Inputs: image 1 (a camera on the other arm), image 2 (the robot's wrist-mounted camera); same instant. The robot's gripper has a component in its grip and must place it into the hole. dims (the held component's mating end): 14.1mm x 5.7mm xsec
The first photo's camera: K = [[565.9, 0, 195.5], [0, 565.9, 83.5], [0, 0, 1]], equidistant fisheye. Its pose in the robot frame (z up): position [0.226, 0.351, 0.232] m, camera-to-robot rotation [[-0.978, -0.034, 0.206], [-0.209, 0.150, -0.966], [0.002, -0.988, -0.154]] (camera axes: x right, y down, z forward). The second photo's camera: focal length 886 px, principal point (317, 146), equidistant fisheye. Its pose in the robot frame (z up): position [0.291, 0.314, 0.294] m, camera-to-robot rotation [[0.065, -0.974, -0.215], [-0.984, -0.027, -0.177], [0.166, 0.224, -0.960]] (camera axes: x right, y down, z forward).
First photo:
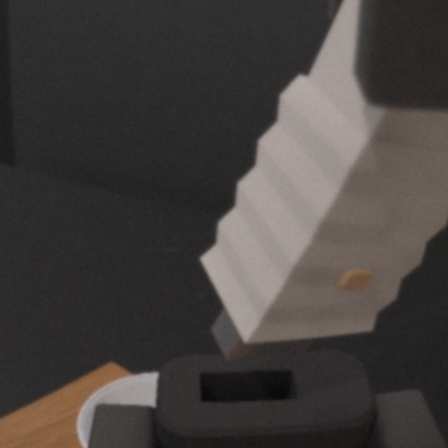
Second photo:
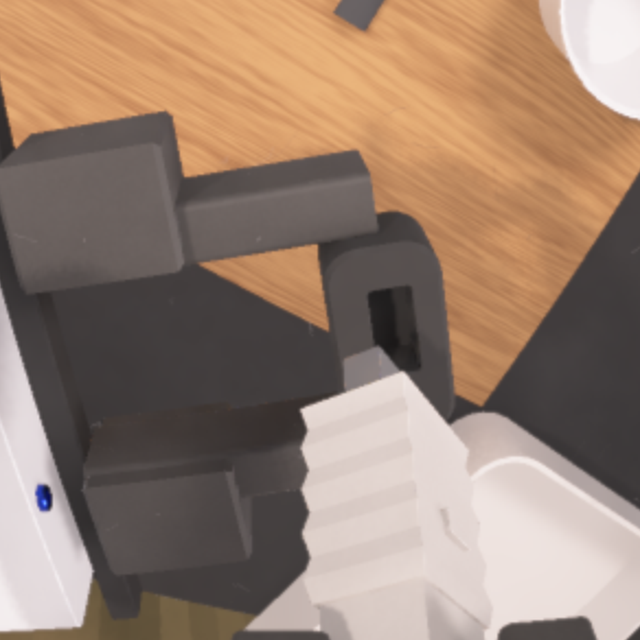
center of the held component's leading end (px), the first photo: (258, 343)
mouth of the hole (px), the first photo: (248, 385)
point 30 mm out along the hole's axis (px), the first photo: (258, 230)
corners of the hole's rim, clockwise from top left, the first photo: (200, 372), (291, 369), (298, 398), (200, 401)
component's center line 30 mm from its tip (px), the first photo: (361, 176)
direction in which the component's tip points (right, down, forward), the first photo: [-0.36, 0.87, 0.32]
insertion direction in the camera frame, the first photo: [0.00, 0.96, 0.26]
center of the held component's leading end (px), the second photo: (383, 377)
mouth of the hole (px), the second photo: (394, 332)
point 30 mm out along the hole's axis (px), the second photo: (425, 433)
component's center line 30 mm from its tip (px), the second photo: (400, 559)
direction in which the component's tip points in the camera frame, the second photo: [-0.02, -0.58, 0.81]
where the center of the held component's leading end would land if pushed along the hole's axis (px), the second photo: (373, 339)
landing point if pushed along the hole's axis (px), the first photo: (253, 400)

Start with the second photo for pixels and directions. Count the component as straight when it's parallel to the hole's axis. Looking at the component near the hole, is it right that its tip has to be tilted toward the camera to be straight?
No

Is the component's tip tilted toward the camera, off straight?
Yes.

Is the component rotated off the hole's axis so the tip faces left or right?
right

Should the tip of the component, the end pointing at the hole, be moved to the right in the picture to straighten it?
No

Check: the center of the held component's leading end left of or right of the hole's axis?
left

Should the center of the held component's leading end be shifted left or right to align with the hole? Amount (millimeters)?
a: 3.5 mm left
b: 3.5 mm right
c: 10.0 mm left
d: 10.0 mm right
b

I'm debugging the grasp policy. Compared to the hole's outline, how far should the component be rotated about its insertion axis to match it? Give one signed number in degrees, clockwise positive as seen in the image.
22°

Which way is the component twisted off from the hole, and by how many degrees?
Counterclockwise, 22°

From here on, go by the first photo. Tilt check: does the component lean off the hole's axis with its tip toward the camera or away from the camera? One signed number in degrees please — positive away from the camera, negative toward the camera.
2

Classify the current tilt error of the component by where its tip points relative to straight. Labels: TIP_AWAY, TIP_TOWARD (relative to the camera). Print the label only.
TIP_AWAY
